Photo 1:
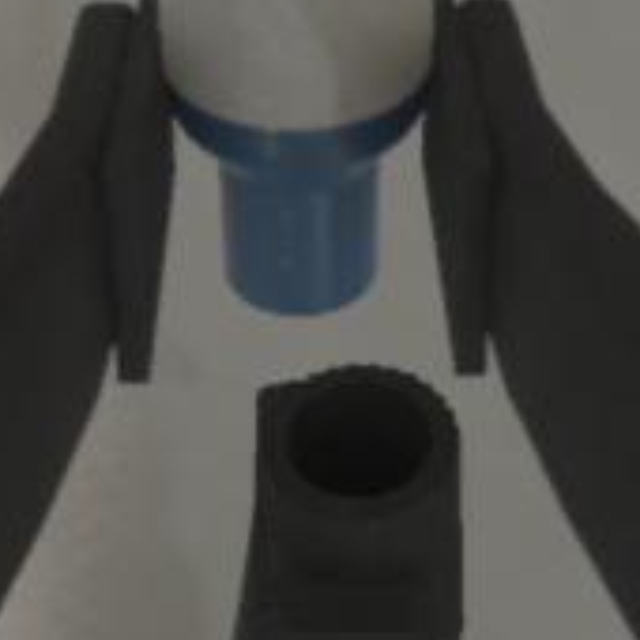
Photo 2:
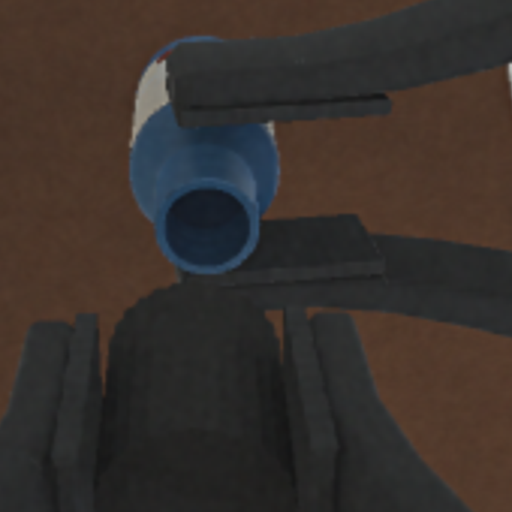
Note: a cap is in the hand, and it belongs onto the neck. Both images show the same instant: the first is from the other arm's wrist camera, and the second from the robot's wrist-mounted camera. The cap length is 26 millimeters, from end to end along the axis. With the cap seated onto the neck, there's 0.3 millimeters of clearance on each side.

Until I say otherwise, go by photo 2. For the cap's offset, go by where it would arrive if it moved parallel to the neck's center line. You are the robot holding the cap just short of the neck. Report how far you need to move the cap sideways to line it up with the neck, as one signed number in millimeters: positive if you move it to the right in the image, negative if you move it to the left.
+1.9 mm
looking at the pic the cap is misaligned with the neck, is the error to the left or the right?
to the left
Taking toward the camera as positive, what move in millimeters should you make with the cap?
5.2 mm
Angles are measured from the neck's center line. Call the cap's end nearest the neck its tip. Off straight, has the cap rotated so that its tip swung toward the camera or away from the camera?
Toward the camera
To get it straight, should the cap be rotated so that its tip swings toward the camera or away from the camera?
Away from the camera
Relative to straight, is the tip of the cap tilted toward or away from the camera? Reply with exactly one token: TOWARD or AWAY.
TOWARD
